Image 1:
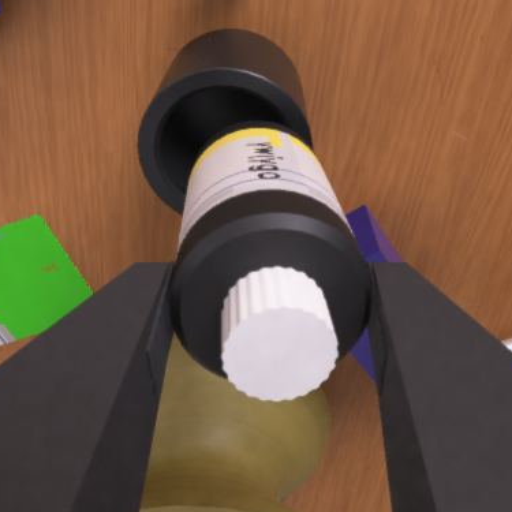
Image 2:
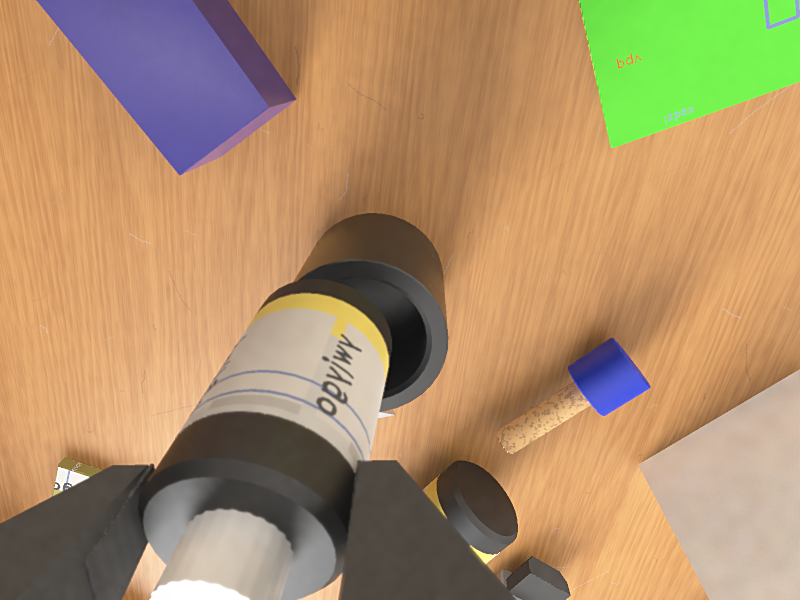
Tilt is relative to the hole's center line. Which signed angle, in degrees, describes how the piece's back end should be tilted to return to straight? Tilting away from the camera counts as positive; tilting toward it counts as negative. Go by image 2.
-6.9°

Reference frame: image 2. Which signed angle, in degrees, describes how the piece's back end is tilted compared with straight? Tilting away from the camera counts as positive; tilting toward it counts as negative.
+6.9°

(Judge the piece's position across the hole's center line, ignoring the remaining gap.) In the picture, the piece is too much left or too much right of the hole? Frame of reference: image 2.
Too much left

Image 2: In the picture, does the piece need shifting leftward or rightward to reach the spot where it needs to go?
It needs shifting rightward.

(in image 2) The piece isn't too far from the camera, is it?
No, it isn't.

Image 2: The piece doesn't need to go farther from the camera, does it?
Yes, it does.

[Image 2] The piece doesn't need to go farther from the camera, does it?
Yes, it does.

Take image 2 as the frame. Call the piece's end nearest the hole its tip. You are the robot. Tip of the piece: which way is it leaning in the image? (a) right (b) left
a

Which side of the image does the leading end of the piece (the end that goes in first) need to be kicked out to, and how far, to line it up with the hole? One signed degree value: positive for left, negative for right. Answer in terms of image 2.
1.7°

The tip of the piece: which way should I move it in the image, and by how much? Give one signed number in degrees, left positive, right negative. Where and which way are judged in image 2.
1.7°
